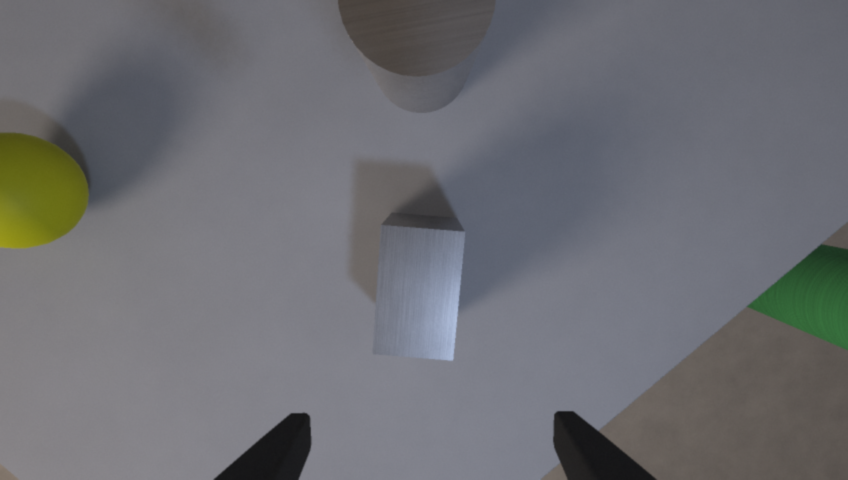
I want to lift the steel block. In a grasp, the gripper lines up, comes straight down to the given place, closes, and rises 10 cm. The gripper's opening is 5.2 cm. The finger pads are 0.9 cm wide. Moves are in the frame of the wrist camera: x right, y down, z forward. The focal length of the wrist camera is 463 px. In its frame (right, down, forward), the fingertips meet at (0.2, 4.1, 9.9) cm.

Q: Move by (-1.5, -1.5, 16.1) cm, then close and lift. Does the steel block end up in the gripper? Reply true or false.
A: false

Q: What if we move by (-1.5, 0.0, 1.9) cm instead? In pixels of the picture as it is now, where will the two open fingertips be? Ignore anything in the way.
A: (271, 399) and (475, 398)
